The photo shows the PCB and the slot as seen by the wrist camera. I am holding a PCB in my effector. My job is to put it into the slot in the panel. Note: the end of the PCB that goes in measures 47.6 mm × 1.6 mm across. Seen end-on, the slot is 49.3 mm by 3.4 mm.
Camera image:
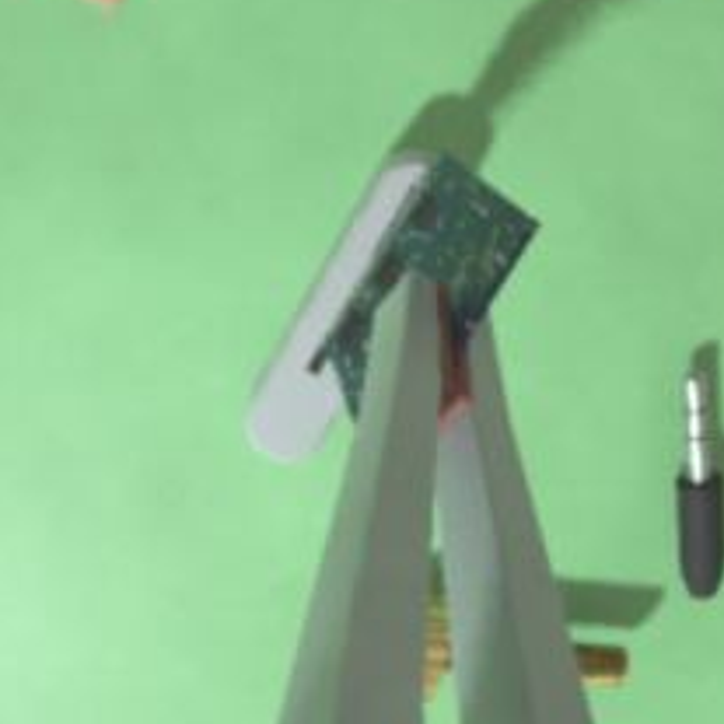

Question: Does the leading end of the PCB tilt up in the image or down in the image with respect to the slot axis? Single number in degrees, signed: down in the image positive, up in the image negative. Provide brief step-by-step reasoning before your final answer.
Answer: Leading end at (383, 247)
50 mm back along its center line: (437, 326)
If it were straight, that would be at (403, 307)
The difference has a component of 20.8 px down in the image
At about 5.89 px/mm, that's 20.8 / 5.89 = 3.5 mm
Its tail end leans asin(3.5 / 50) = 4° that way, so its leading end points up in the image
Answer: -4
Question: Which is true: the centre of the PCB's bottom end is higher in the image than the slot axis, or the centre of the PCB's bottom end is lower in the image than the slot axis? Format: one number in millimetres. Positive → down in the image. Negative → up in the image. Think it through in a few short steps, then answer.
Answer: Leading end at (383, 247), slot at (364, 281)
Gap along the axis ≈ 12.4 mm
Pushed straight in, it lands at (380, 236)
Its miss has a component of 45.2 px up in the image
Scale that way ≈ 4.39 px/mm
Offset = 45.2 / 4.39 = 10.3 mm
Answer: -10.3
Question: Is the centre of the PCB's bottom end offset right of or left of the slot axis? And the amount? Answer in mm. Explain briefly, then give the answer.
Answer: Leading end at (383, 247), slot at (364, 281)
Gap along the axis ≈ 12.4 mm
Pushed straight in, it lands at (380, 236)
Its miss has a component of 16.5 px right
Scale that way ≈ 4.49 px/mm
Offset = 16.5 / 4.49 = 3.7 mm
Answer: right, 3.7 mm
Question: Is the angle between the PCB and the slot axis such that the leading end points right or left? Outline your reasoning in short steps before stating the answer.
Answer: Leading end at (383, 247)
50 mm back along its center line: (437, 326)
If it were straight, that would be at (403, 307)
The difference has a component of 34.7 px right
At about 6.09 px/mm, that's 34.7 / 6.09 = 5.7 mm
Its tail end leans asin(5.7 / 50) = 7° that way, so its leading end points left
Answer: left
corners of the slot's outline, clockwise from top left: (412, 182), (425, 189), (317, 377), (304, 370)
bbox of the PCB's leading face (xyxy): [324, 150, 445, 341]
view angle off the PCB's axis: 18°
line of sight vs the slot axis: 13°
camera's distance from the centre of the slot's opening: 23.1 cm
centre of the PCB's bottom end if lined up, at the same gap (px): (366, 295)
